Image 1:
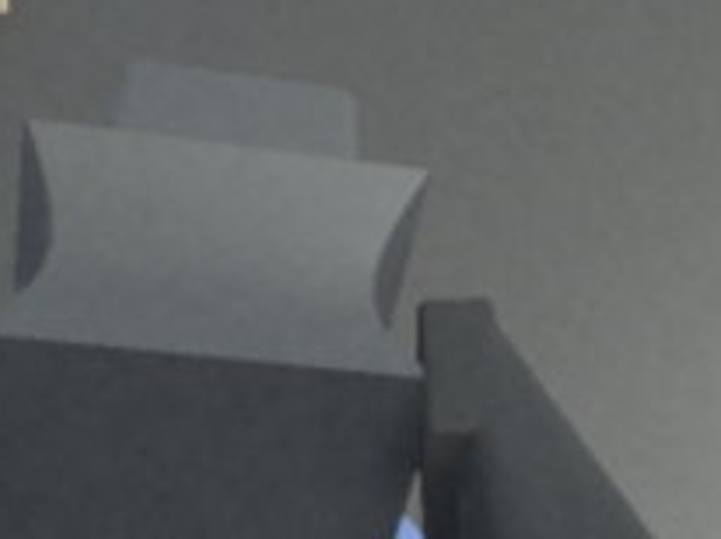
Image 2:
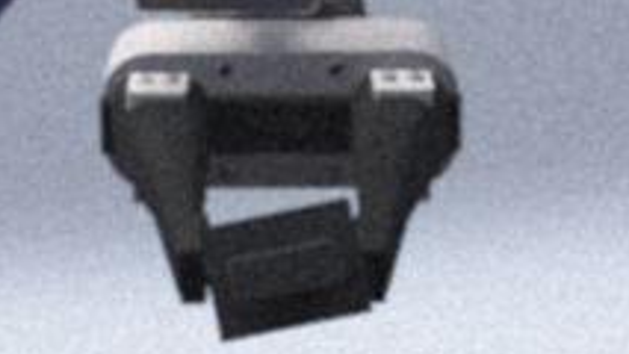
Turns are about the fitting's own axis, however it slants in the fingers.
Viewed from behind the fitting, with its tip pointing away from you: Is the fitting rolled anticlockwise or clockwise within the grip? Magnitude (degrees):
clockwise, 11 deg
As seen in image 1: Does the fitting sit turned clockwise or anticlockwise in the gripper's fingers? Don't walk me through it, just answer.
clockwise
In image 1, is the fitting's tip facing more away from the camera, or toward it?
away
